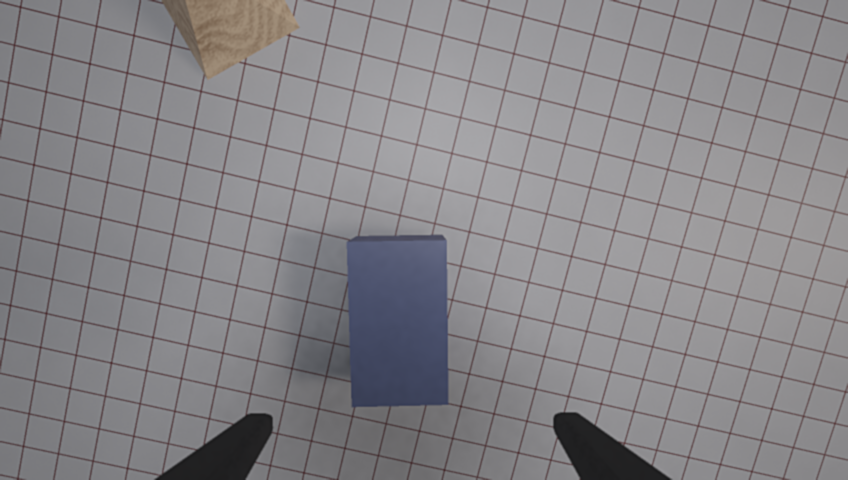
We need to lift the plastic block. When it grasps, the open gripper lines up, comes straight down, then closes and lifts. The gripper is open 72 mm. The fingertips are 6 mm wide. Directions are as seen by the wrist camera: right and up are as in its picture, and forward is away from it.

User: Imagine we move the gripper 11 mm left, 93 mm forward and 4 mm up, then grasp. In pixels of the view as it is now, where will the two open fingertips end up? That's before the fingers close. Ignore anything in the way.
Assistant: [318, 331] and [472, 331]

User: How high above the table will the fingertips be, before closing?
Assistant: 40 mm

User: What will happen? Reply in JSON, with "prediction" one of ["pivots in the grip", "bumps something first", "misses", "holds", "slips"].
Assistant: {"prediction": "misses"}

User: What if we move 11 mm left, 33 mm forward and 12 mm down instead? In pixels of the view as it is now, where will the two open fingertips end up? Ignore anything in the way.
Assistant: [272, 418] and [490, 417]

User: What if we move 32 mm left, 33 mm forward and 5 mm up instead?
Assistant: [210, 366] and [427, 365]
